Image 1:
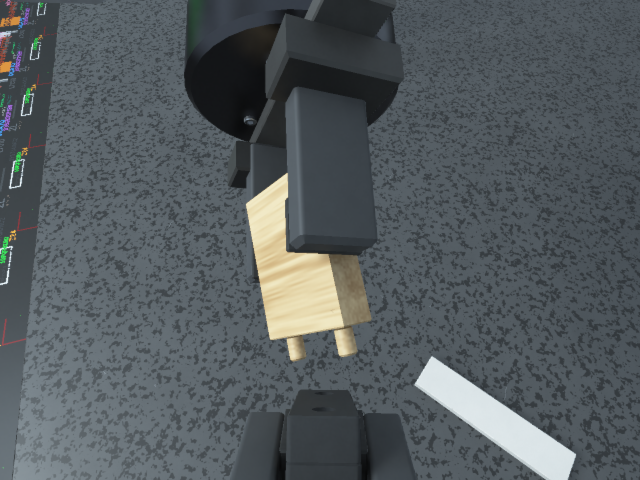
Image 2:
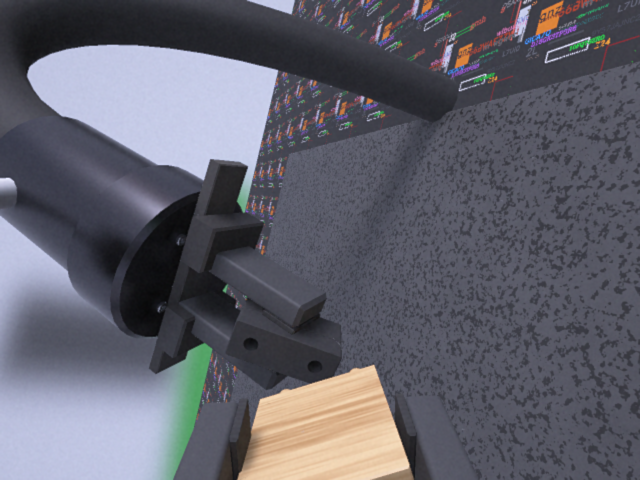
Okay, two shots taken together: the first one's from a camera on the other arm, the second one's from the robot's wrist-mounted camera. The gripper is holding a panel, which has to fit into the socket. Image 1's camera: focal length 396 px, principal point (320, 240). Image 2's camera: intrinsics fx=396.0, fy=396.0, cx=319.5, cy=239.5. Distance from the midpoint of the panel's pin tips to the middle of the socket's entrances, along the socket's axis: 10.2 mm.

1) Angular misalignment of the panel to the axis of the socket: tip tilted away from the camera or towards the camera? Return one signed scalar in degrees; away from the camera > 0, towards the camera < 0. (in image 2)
12
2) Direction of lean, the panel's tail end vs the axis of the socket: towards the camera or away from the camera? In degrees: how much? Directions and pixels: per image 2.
Towards, 12°
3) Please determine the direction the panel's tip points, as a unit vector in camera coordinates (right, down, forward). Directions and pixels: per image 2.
[-0.01, -0.10, 1.00]
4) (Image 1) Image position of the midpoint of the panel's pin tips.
(321, 357)
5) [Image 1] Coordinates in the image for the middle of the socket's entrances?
(323, 400)
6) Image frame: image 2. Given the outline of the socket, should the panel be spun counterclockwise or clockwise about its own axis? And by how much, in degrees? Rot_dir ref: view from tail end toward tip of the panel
Clockwise, 38°
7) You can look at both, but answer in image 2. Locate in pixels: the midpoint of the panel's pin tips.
(321, 385)
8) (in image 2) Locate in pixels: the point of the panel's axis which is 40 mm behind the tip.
(323, 458)
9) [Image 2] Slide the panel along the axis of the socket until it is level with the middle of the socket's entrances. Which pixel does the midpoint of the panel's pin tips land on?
(322, 367)
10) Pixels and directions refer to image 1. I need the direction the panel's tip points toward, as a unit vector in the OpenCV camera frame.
[0.20, 0.96, -0.19]
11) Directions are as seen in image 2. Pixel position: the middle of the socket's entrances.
(283, 355)
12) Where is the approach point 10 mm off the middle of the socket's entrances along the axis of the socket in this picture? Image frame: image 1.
(324, 361)
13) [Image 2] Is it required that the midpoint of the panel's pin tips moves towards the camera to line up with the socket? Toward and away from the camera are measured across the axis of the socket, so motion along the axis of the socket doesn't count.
Yes
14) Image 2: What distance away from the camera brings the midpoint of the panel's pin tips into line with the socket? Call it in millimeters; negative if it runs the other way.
-3.1
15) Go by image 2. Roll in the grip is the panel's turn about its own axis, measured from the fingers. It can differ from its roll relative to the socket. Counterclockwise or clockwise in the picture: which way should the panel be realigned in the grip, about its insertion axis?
clockwise
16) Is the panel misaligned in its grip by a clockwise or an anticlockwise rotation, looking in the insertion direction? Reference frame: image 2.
Anticlockwise
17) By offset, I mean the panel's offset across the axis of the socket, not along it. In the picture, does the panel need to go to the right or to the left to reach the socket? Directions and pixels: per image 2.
It needs to go to the left.
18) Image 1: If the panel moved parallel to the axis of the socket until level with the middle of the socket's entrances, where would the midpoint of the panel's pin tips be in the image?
(321, 392)
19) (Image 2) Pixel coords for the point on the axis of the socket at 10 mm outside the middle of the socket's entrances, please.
(279, 372)
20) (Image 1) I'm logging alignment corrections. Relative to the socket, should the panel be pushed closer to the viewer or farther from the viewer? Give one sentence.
It should be pushed closer to the viewer.
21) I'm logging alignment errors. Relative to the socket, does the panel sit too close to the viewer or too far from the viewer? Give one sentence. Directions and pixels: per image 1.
It sits too far from the viewer.
